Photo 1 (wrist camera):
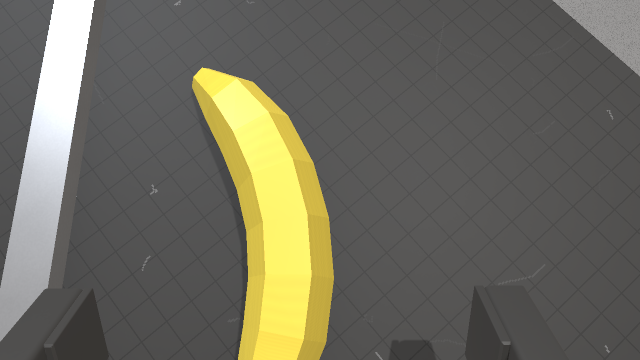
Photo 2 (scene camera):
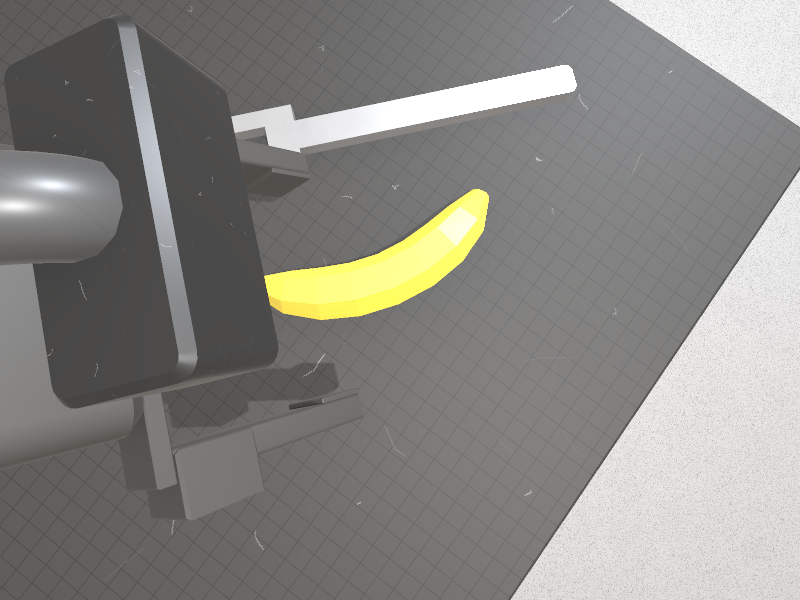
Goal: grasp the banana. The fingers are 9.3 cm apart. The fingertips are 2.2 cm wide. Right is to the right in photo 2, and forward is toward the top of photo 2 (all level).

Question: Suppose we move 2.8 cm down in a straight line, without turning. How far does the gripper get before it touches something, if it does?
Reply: All the way
